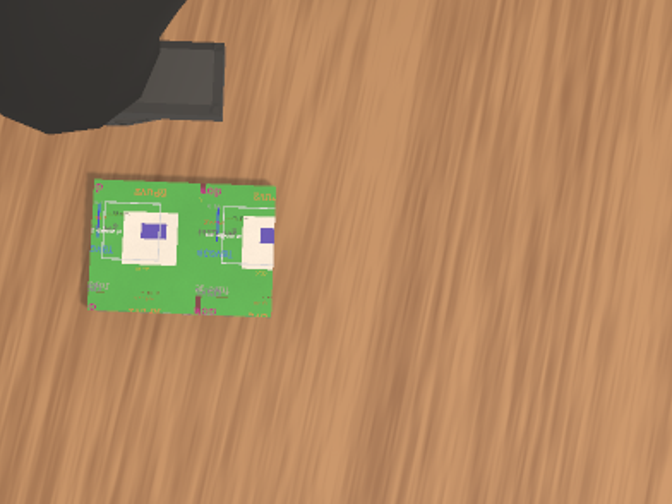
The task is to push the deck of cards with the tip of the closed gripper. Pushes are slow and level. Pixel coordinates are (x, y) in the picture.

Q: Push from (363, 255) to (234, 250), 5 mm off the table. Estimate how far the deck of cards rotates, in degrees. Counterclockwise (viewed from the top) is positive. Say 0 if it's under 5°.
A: 0
